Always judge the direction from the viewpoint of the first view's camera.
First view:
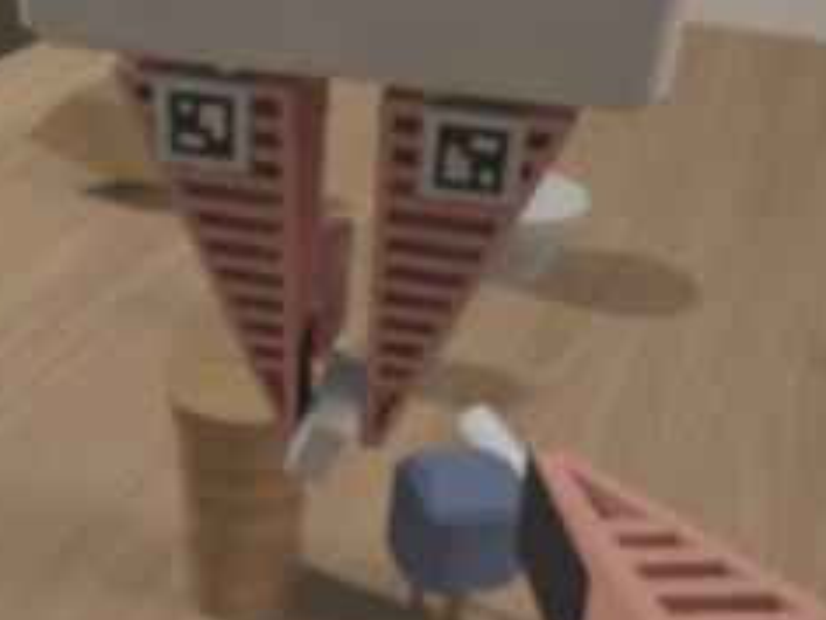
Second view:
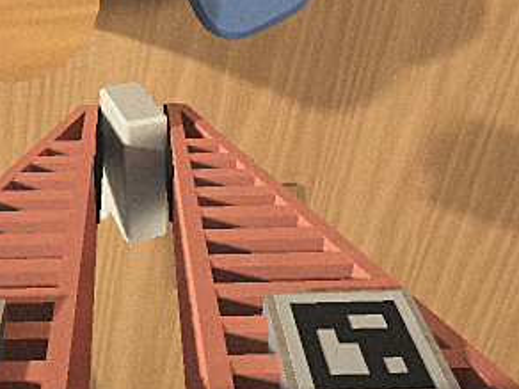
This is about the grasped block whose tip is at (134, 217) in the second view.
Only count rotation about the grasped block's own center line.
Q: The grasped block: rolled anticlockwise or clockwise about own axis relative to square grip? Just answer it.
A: Clockwise

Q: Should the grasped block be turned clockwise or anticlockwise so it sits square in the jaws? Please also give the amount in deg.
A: Anticlockwise, 19 degrees
